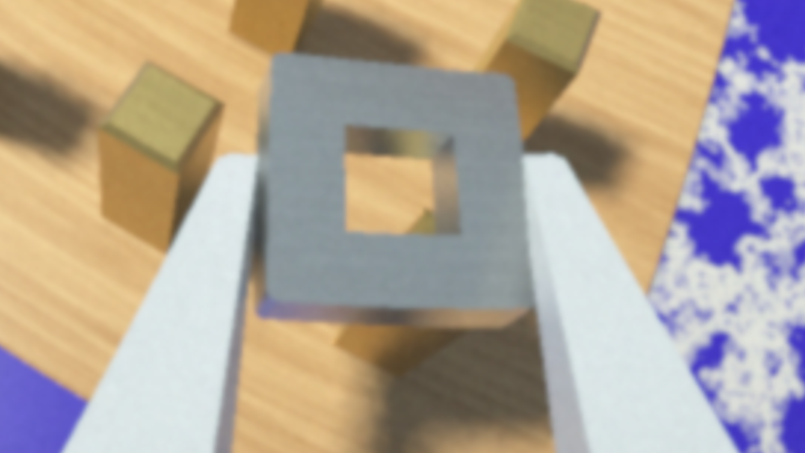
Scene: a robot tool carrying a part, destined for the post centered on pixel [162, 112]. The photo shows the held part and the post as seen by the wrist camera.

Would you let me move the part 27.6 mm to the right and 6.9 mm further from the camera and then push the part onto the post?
No. That move goes the wrong way. Swing the part's top 3° to the left and 3° nearer to the camera, pivoting on its bottom. Roll it 27° clockwise, as seen from its top. Shift the part 27.6 mm to the left and 6.9 mm further from the camera. Then slide it straight on.
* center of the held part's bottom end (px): [381, 205]
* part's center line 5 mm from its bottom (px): [394, 189]
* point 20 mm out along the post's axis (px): [170, 39]
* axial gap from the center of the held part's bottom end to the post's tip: 11.1 mm
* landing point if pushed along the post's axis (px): [361, 234]
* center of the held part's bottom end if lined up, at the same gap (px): [166, 74]
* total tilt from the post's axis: 5°
